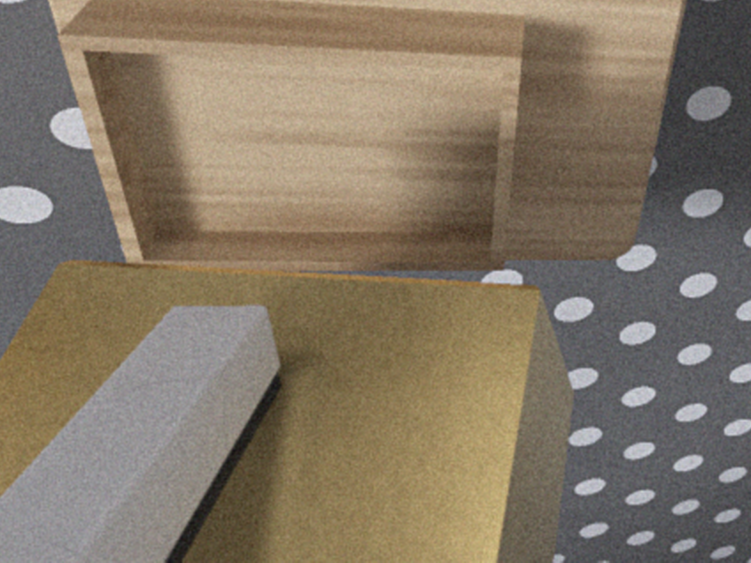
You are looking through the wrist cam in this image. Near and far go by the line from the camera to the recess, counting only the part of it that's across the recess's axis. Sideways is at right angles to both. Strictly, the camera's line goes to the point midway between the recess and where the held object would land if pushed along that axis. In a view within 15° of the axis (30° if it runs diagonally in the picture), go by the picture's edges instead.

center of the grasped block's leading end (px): (356, 331)
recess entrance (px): (314, 170)
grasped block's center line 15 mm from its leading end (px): (314, 466)
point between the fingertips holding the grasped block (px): (276, 534)
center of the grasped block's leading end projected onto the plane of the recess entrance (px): (393, 185)
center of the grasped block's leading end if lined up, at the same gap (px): (259, 318)

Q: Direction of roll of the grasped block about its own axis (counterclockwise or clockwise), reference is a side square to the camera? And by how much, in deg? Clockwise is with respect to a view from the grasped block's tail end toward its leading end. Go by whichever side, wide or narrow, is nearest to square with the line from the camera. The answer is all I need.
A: 21.5 degrees counterclockwise

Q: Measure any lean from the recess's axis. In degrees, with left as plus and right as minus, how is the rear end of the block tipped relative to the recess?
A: +2.8°

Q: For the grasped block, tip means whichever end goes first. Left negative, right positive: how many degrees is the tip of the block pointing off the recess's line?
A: 2.8°

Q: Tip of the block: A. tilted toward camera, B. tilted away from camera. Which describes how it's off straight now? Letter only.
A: A

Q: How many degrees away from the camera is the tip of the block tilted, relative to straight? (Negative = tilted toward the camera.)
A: -17.2°

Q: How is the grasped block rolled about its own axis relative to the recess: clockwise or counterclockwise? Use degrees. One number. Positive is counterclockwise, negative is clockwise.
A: 9.5
